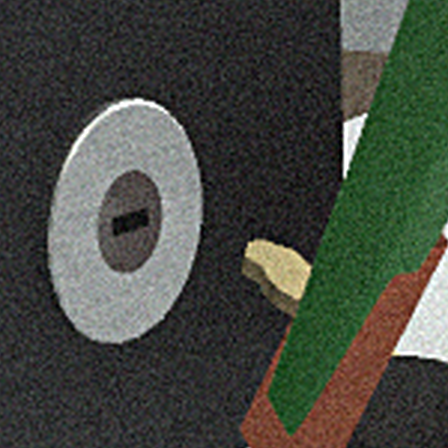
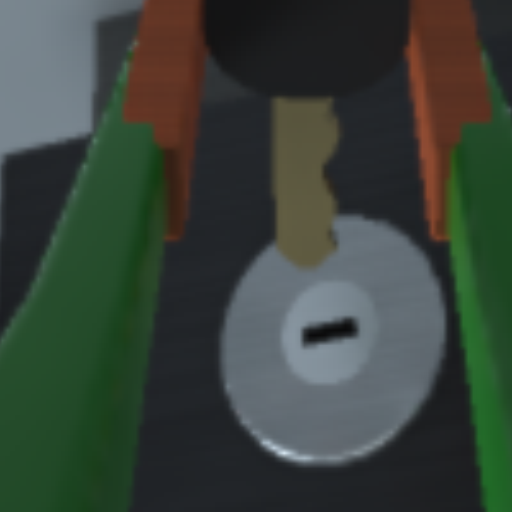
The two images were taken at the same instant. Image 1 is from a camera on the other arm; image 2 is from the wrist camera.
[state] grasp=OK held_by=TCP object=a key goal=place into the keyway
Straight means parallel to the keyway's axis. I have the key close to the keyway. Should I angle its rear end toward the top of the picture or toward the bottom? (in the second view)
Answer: Bottom
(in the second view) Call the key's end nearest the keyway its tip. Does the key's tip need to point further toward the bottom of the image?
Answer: No
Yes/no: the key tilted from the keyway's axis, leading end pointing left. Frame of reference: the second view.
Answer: Yes
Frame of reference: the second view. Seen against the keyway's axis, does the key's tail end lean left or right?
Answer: Right
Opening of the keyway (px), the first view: (130, 222)
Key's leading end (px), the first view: (254, 249)
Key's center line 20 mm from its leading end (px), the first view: (341, 336)
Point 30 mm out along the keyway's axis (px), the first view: (318, 253)
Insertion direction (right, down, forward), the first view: [-0.79, -0.01, 0.62]
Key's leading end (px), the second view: (307, 260)
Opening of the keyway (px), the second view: (329, 331)
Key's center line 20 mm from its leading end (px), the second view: (307, 135)
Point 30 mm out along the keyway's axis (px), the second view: (242, 245)
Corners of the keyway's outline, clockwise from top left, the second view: (302, 327), (356, 316), (358, 336), (303, 347)
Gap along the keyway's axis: 24.7 mm
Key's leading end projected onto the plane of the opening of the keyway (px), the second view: (374, 330)
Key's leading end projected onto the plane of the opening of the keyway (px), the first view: (99, 223)
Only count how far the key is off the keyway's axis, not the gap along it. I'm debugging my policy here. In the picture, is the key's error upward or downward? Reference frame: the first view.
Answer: Downward
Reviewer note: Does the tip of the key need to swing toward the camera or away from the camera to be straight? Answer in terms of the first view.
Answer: The tip needs to swing 16° toward the camera.
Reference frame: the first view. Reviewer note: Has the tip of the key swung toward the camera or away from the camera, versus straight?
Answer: The tip has swung 16° away from the camera.
